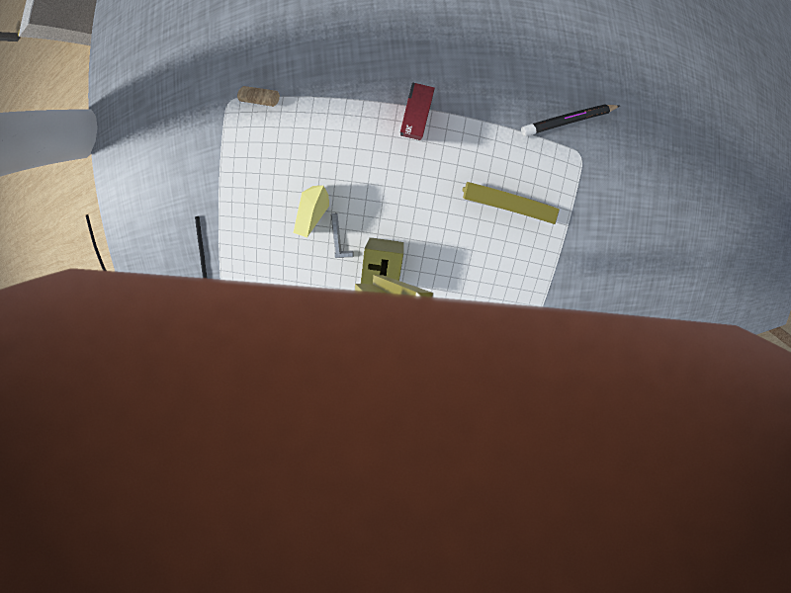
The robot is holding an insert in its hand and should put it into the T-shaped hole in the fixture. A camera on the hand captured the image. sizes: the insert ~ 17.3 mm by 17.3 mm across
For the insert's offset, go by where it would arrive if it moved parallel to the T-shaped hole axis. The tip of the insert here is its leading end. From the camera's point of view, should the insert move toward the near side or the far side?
Toward the far side.

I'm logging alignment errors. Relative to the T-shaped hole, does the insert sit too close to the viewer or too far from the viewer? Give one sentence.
It sits too close to the viewer.

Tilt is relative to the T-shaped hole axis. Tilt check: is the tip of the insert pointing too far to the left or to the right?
left

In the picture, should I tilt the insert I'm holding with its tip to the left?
No

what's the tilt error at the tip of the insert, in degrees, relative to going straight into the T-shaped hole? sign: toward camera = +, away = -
-20°

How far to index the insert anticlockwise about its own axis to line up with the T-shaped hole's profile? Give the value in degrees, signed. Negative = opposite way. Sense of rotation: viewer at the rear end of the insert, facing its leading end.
-4
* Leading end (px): (368, 288)
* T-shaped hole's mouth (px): (377, 267)
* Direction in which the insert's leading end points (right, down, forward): [-0.20, -0.13, 0.97]
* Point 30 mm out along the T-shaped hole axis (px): (374, 279)
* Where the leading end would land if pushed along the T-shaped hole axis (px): (378, 250)
